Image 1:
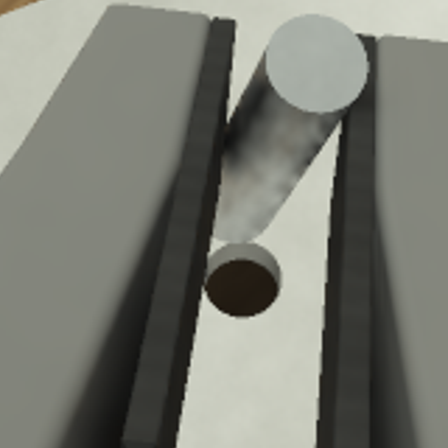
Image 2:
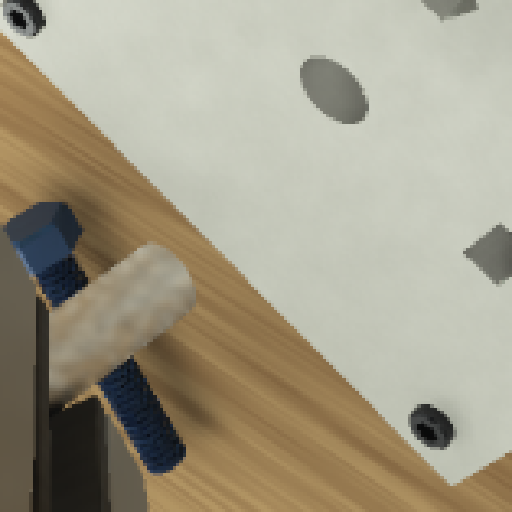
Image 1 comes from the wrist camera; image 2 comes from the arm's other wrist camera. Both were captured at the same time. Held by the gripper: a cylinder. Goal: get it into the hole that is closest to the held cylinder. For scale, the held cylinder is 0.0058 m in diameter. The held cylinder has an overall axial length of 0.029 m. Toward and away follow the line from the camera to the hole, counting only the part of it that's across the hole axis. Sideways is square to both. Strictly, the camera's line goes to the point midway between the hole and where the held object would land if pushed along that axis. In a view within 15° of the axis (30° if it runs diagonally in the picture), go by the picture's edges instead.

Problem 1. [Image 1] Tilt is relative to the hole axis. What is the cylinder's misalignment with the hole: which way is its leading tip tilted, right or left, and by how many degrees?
Left, 9 degrees
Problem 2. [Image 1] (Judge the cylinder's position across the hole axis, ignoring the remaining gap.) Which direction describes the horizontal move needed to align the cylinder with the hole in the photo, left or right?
Right
